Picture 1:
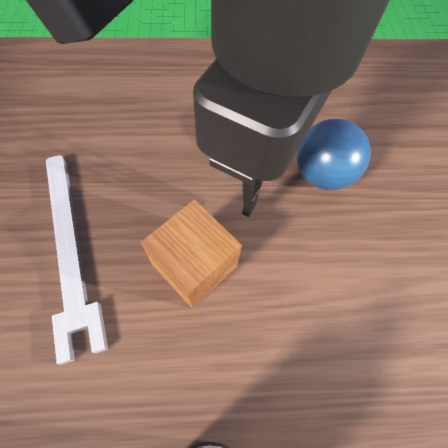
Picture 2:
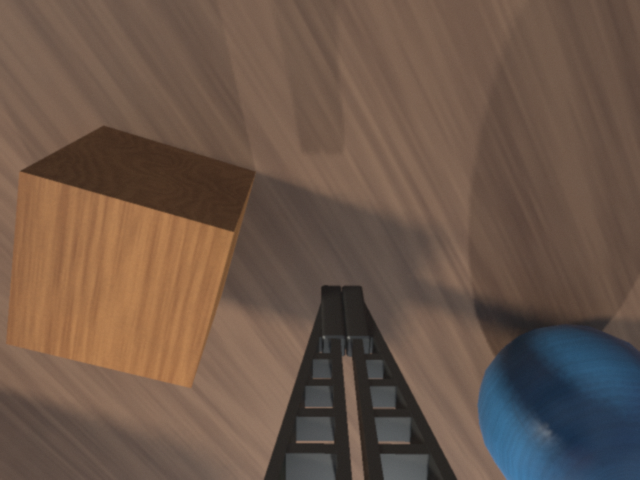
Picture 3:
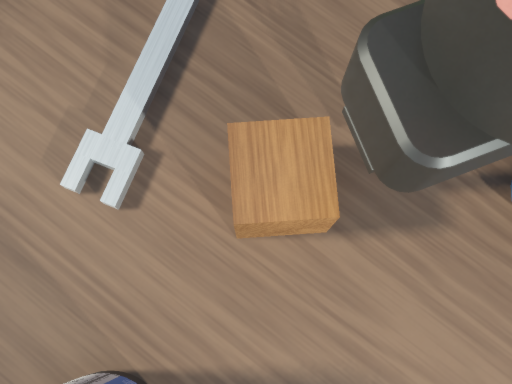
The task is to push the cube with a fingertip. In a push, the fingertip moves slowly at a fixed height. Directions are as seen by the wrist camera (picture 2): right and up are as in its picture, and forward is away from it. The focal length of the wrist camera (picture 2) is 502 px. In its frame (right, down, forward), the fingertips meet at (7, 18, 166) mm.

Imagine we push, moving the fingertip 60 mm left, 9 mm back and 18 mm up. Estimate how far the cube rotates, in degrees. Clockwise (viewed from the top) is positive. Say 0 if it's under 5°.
0

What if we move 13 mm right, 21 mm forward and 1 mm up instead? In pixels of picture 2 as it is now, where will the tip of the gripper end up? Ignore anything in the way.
(372, 286)
